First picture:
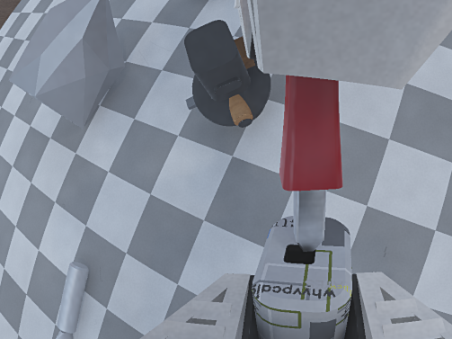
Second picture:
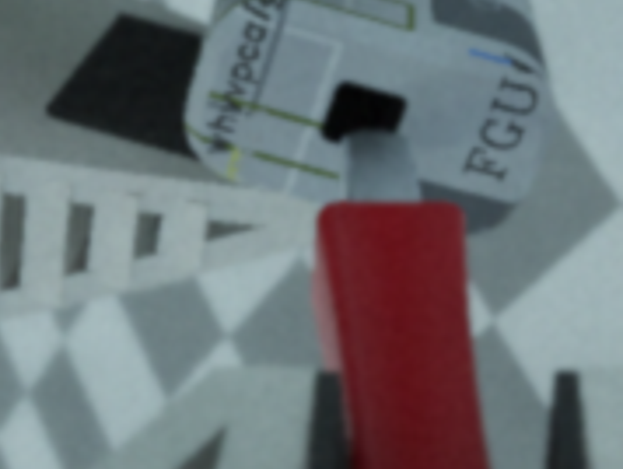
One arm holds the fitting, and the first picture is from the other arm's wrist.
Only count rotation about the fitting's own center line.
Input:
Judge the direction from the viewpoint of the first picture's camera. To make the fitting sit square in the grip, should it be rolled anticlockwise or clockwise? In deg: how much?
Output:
Anticlockwise, 6°

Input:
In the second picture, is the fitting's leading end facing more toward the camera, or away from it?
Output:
Away

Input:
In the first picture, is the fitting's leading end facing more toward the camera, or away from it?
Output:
Away

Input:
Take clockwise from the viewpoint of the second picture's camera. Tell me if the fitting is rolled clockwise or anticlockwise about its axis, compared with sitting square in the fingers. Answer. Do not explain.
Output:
Clockwise

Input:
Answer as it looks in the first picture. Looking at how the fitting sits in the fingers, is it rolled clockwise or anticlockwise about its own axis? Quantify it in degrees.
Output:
Clockwise, 6°

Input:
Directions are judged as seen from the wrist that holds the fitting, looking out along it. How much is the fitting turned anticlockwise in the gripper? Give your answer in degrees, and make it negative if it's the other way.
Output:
-6
